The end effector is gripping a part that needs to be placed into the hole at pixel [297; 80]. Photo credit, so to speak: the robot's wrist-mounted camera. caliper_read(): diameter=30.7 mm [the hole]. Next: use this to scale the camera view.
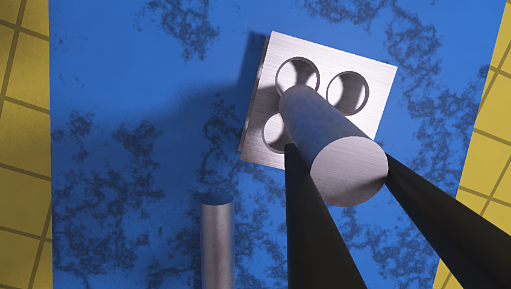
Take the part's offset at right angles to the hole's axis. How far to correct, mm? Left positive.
-1.6 mm
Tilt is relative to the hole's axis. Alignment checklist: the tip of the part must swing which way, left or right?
left
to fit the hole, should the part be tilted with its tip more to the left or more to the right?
left
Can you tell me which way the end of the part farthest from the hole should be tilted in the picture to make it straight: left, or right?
Right
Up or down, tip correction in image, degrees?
Down 9°
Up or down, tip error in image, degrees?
Up 9°
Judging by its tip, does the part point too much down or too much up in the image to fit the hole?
up
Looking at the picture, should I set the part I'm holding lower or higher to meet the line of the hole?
higher
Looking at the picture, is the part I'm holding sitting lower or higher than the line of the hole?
lower
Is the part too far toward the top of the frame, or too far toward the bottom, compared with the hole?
Too far toward the bottom
